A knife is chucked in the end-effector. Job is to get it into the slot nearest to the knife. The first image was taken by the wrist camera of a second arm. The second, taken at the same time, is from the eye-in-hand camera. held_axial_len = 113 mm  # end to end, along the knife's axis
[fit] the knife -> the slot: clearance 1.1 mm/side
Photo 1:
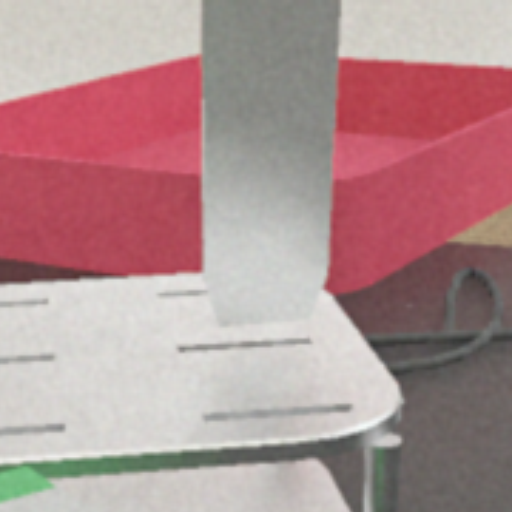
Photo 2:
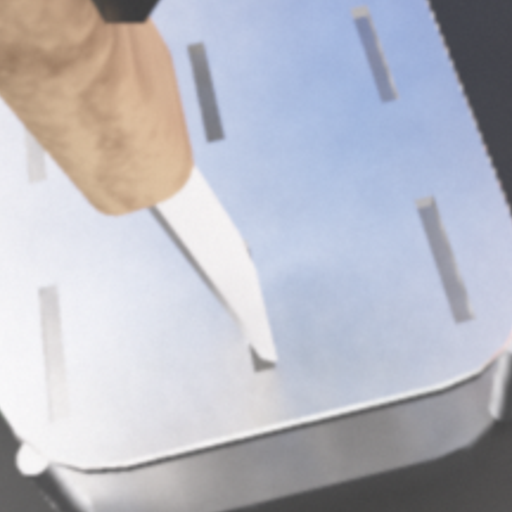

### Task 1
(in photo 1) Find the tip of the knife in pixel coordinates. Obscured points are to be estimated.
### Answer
x=264, y=322
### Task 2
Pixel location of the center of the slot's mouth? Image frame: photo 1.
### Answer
x=244, y=344
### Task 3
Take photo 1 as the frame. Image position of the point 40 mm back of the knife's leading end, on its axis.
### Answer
x=269, y=68
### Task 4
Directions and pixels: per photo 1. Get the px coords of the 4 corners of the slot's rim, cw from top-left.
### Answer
x=176, y=346, x=309, y=337, x=313, y=343, x=178, y=352
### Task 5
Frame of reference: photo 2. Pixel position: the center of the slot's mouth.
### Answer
x=250, y=303
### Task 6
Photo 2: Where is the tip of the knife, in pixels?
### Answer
x=264, y=314
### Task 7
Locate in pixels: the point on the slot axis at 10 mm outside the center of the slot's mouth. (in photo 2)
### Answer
x=244, y=275
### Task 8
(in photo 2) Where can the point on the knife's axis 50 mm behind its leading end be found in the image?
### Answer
x=154, y=157
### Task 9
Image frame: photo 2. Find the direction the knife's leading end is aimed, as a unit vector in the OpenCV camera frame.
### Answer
[0.26, 0.58, 0.77]
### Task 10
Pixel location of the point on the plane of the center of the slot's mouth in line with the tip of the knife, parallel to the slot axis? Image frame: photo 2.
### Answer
x=265, y=321
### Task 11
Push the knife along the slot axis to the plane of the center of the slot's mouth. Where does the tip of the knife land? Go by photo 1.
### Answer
x=264, y=340
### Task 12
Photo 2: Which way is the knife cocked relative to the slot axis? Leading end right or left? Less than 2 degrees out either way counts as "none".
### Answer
right
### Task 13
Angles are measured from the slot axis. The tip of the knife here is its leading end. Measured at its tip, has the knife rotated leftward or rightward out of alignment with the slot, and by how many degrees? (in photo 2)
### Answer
Rightward, 10°
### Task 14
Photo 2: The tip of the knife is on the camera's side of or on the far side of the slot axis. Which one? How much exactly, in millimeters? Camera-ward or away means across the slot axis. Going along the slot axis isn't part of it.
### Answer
camera's side, 3.6 mm
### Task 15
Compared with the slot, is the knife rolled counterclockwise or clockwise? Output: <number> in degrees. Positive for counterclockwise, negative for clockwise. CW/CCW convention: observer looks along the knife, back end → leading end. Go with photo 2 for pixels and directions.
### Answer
1
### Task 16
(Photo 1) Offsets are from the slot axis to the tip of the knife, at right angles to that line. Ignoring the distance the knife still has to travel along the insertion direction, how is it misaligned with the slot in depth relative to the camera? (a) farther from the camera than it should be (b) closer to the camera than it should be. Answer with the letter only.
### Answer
a
